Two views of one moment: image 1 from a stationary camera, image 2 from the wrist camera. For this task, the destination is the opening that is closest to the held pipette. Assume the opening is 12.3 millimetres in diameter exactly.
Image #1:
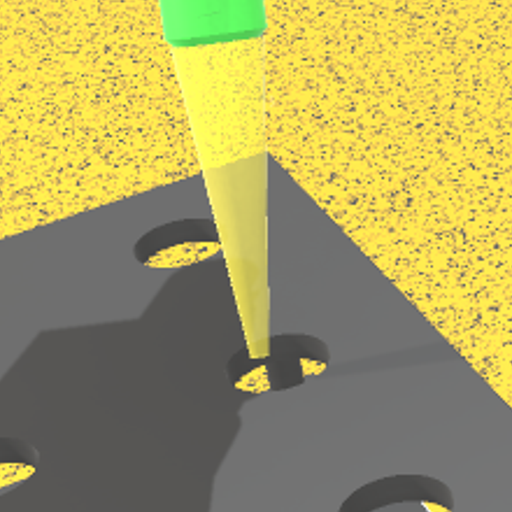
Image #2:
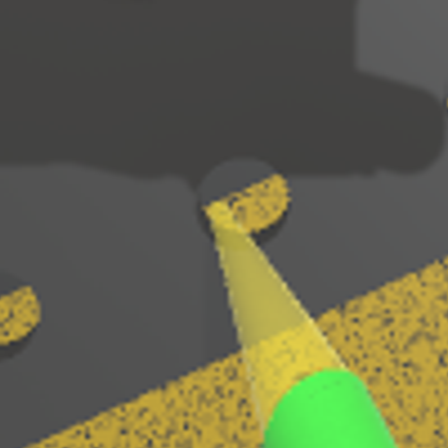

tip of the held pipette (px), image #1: x=260, y=356
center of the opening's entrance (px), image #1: x=277, y=362
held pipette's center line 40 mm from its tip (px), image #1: x=212, y=8
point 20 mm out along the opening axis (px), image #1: x=245, y=212
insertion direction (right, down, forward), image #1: [0.12, 0.88, 0.45]
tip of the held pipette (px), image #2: x=217, y=208
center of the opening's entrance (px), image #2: x=242, y=204
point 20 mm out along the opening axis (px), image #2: x=224, y=315
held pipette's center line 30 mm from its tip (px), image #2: x=294, y=376
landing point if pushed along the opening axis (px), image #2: x=220, y=194
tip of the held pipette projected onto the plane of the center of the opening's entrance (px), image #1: x=264, y=377

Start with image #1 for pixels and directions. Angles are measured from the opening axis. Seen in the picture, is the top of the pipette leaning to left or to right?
right

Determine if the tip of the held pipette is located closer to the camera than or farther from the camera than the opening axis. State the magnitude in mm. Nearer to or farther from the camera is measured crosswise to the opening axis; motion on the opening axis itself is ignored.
closer, 2.6 mm

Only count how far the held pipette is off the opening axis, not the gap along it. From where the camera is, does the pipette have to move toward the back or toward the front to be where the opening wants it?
back

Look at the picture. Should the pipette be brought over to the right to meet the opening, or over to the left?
right

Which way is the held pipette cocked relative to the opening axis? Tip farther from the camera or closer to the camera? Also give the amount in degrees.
closer, 22.1°

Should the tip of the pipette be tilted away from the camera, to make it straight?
Yes
